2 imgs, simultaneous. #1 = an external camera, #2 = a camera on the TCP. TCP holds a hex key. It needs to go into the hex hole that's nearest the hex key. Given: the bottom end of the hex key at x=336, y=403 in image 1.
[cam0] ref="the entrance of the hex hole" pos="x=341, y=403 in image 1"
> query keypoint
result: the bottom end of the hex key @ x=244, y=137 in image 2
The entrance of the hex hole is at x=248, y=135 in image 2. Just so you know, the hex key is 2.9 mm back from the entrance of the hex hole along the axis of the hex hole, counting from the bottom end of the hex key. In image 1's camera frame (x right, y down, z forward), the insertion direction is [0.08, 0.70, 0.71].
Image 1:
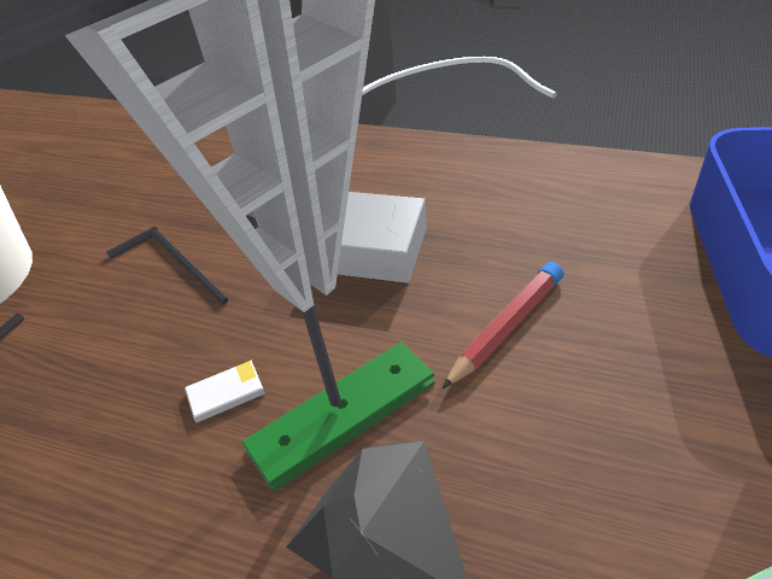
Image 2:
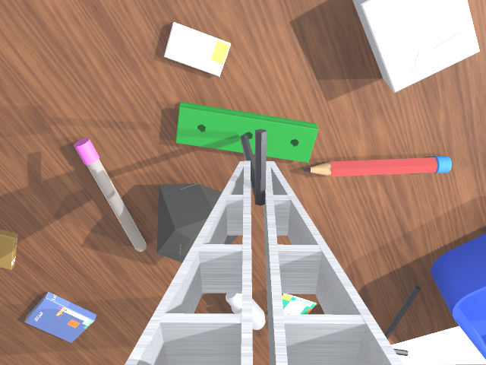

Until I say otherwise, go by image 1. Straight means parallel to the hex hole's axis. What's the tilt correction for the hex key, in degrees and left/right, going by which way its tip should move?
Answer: 2° left
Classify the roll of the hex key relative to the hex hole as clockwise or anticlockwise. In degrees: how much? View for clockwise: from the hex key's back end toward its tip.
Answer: Unclear from this view: probably between 0° and 30° anticlockwise. A closer look or another angle would help.
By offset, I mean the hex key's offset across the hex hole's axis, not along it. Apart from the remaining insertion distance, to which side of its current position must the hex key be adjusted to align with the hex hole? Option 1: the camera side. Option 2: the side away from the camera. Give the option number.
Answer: 2
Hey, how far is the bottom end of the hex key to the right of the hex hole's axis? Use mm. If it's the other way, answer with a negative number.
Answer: -2
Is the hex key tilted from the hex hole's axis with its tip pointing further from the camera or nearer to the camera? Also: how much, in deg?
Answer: 11° nearer
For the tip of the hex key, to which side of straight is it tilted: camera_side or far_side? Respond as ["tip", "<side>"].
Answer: ["tip", "camera_side"]
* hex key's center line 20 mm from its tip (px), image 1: x=325, y=367
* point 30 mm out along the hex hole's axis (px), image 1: x=331, y=358
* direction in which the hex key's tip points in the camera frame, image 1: [0.16, 0.81, 0.57]
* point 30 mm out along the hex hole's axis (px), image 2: x=249, y=162
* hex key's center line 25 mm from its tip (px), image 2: x=247, y=152
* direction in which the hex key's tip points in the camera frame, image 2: [-0.08, -0.40, 0.91]
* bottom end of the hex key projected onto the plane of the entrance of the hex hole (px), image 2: x=243, y=135
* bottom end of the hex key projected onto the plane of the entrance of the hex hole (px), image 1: x=337, y=407
